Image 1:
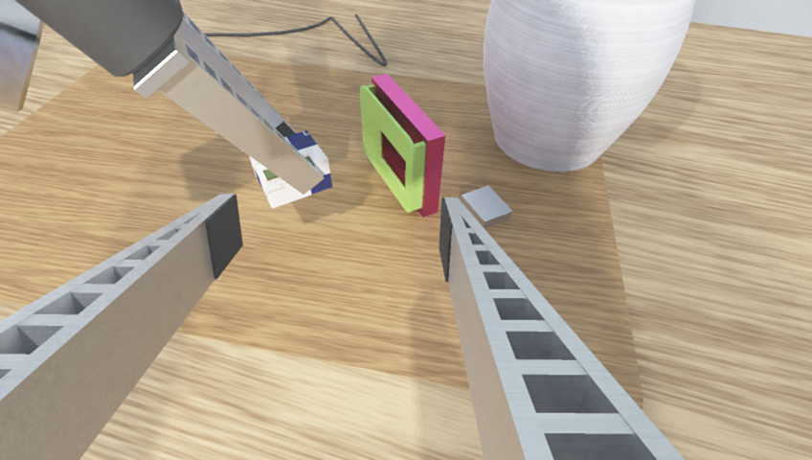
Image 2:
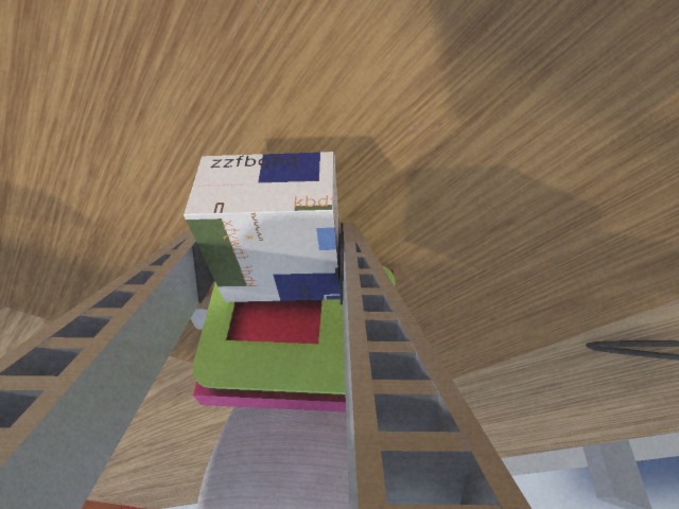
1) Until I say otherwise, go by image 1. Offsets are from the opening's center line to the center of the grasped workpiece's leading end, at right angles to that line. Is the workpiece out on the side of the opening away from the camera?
Yes
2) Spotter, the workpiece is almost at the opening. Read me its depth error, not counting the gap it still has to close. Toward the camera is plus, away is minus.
-1.5 mm
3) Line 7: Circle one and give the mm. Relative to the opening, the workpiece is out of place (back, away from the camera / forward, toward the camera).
Back, away from the camera, 1.5 mm
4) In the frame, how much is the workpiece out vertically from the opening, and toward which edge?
13.9 mm, toward the top edge
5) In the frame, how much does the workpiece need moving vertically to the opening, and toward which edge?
13.9 mm, toward the bottom edge
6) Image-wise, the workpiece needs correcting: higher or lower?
Lower
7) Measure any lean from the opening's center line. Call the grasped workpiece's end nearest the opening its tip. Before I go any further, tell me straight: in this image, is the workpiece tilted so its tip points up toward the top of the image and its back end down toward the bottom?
Yes
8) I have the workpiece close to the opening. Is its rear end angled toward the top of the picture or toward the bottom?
Bottom
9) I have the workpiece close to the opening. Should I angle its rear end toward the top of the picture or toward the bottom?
Top
